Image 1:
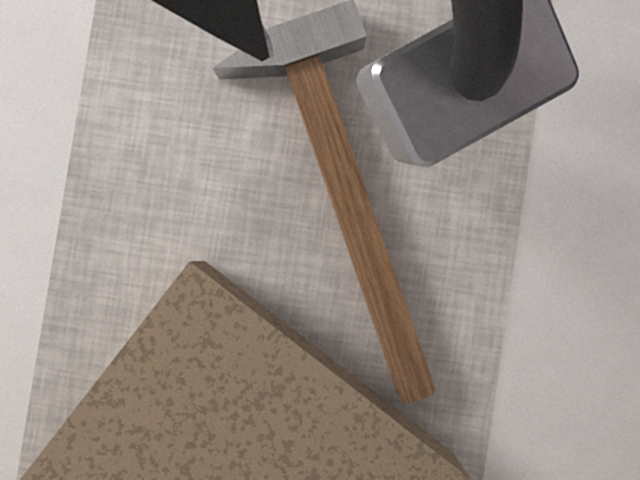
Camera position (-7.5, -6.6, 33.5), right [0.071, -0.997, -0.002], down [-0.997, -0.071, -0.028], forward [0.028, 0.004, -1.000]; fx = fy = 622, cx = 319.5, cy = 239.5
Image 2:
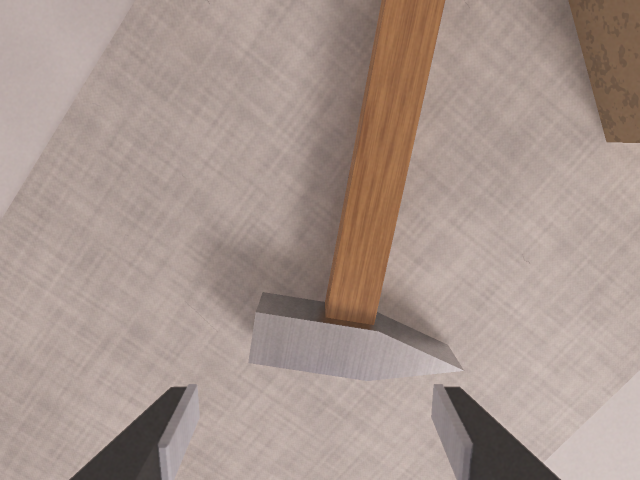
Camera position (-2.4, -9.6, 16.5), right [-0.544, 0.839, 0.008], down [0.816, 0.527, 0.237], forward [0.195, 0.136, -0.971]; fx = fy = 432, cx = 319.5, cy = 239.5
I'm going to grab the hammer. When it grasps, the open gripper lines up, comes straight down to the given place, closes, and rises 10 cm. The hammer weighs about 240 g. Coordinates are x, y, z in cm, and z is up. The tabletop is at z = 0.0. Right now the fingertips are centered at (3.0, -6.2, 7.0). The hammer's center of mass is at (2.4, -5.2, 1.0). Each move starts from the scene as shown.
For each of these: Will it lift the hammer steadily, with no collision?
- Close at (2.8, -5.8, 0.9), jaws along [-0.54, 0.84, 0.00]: Yes
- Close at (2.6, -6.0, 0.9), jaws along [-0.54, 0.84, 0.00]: Yes
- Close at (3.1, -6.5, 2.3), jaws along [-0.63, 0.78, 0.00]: No
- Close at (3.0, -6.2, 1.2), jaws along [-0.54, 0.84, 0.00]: Yes
